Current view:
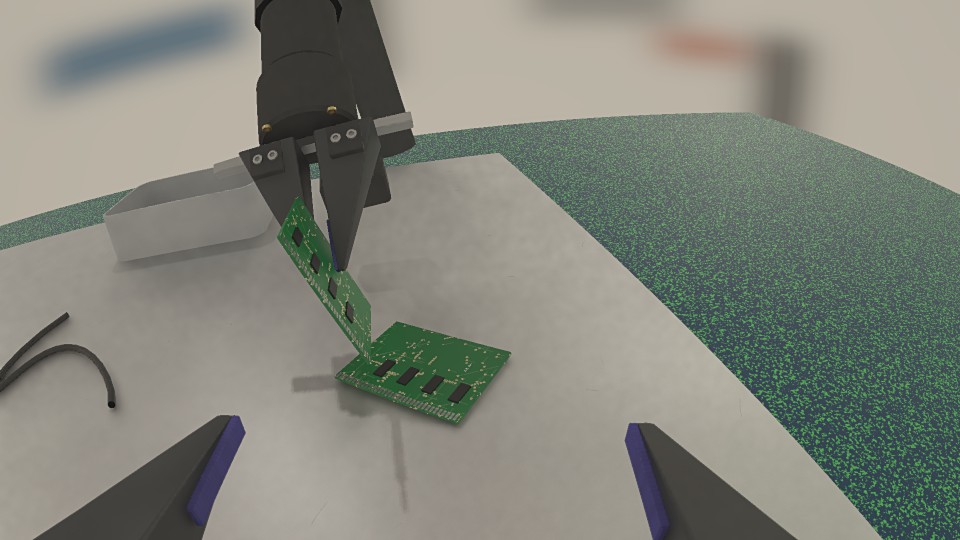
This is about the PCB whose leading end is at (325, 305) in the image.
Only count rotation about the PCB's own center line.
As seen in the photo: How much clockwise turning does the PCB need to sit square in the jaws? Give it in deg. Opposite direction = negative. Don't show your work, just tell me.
16
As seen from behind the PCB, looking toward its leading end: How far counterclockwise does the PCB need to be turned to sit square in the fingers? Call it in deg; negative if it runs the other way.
16
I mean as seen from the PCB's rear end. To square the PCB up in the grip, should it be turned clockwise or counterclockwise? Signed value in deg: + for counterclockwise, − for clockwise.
16
